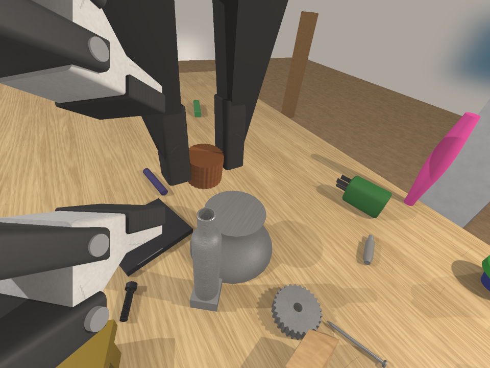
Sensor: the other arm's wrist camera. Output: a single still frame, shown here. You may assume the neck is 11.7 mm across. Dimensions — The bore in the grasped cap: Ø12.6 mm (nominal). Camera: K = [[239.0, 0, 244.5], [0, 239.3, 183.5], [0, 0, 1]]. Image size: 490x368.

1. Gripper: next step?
Tilt the grasped cap's tail end 2 degrees left and 6 degrees away from the camera, pivoting on its bottom. Move the grasped cap 1.3 mm right and 0.7 mm away from the camera. Then slide it straight on.
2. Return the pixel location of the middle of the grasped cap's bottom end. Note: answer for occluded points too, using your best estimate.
(203, 176)
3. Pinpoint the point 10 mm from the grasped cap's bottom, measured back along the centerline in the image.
(204, 161)
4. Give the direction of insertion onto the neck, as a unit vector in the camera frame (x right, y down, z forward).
[-0.10, 0.77, 0.63]
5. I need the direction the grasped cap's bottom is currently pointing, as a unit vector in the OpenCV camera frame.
[-0.15, 0.70, 0.70]
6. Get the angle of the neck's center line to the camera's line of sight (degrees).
43 degrees
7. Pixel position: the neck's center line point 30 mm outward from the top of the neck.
(206, 174)
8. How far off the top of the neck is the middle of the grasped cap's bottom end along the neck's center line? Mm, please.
29.2 mm
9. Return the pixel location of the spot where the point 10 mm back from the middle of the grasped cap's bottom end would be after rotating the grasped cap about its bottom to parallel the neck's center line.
(203, 160)
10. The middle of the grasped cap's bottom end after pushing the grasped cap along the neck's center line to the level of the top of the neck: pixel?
(204, 214)
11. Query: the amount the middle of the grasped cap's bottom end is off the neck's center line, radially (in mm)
1.5 mm
